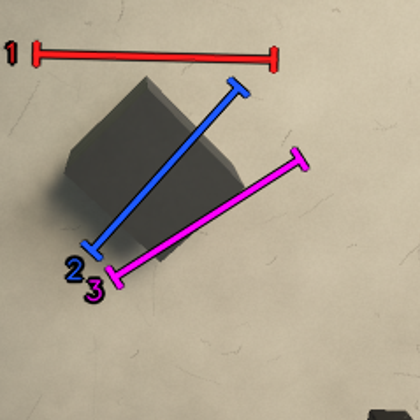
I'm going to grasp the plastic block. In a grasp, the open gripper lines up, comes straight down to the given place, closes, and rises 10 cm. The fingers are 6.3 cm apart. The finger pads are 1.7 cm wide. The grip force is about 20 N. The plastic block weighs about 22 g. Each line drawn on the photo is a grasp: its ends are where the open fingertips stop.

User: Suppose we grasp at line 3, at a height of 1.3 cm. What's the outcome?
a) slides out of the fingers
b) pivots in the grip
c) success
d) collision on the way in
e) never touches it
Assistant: c
